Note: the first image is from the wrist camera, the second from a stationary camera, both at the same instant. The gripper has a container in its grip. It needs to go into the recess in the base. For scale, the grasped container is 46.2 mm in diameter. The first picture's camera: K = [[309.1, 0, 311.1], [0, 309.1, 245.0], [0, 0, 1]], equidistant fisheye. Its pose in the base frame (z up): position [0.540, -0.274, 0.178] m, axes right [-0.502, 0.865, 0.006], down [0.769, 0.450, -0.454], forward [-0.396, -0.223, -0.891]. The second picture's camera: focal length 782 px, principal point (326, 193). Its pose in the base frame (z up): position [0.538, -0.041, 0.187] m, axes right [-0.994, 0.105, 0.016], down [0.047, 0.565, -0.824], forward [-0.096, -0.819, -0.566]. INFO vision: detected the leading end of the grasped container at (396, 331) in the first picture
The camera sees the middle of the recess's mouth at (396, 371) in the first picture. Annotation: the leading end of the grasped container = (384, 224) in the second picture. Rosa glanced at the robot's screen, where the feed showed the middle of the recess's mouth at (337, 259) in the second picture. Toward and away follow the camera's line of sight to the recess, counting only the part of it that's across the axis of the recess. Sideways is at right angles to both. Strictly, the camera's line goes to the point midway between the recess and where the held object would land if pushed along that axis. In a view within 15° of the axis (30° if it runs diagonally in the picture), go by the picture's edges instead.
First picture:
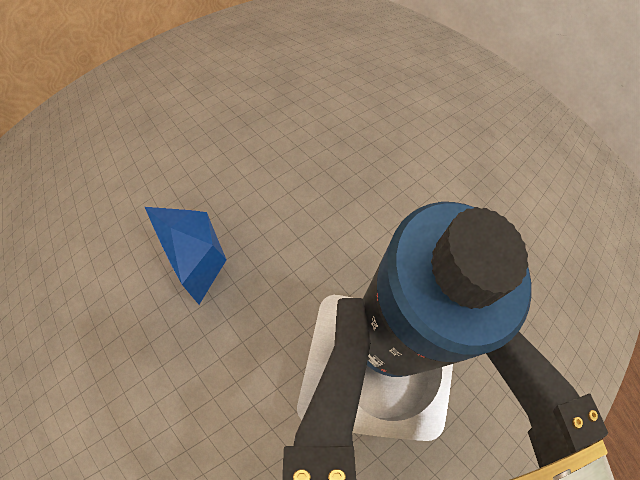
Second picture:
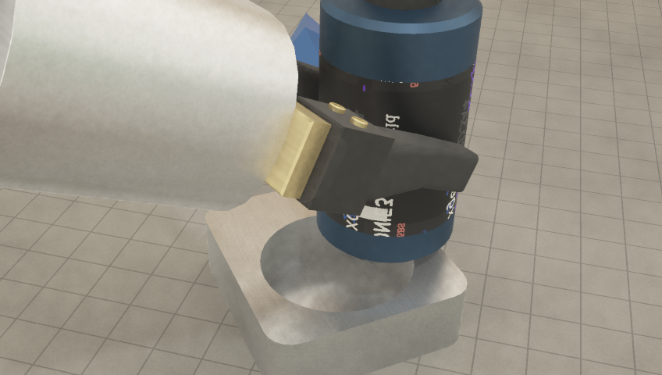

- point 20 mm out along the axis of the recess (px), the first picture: (408, 368)
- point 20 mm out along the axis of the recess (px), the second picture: (338, 210)
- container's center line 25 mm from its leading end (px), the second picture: (388, 161)
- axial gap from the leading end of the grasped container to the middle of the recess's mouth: 6.0 mm
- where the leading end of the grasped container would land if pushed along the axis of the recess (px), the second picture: (383, 237)
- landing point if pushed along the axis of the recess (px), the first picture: (393, 334)
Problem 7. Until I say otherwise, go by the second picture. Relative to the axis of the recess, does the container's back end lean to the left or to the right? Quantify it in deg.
0°
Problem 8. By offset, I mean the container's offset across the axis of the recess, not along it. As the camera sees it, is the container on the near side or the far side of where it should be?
the far side
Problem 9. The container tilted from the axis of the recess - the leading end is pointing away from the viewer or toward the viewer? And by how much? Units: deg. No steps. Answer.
1° toward
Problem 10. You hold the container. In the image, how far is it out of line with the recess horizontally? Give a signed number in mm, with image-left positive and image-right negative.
-15.2 mm
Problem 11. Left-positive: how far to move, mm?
15.2 mm
